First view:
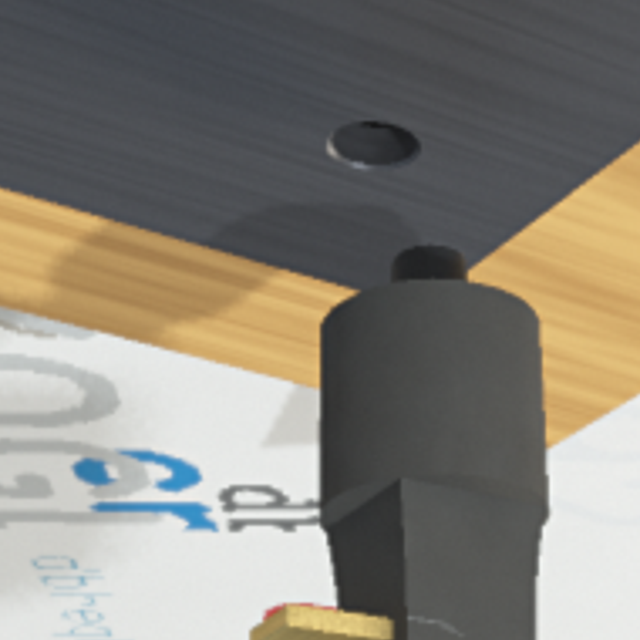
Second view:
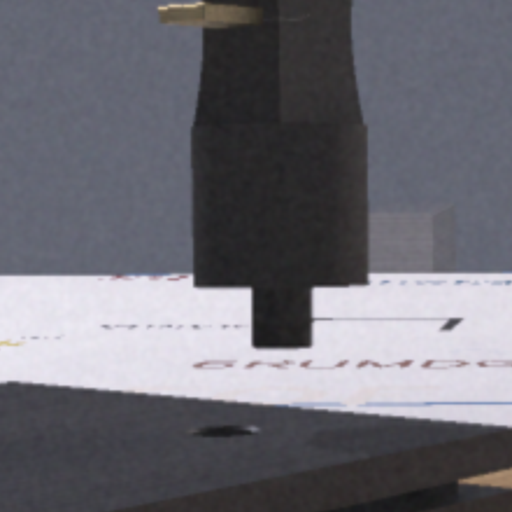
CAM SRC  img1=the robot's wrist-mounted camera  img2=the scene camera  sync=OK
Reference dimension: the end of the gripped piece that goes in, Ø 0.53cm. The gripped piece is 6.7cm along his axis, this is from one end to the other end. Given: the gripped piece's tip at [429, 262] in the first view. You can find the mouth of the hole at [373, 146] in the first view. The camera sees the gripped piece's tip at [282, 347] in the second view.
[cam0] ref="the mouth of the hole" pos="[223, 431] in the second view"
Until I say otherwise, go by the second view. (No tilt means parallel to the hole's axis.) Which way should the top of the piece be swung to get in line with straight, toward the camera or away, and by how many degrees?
Toward the camera, 3°
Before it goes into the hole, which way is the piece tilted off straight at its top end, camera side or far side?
Far side
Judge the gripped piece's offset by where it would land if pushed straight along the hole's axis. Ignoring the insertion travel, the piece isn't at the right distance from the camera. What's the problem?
It's too far from the camera.
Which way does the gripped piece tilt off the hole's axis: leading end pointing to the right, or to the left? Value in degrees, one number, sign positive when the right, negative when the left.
0
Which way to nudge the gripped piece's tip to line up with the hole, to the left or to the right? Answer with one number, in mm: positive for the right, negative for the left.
-5.1
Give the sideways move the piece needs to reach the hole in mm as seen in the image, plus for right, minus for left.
-5.1 mm
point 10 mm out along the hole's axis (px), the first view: [366, 273]
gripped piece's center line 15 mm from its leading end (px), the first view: [433, 461]
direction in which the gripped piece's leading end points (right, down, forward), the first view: [-0.06, -0.86, 0.51]
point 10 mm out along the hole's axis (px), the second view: [221, 313]
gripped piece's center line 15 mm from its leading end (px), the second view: [279, 172]
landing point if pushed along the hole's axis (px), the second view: [284, 424]
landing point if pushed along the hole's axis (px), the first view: [432, 180]
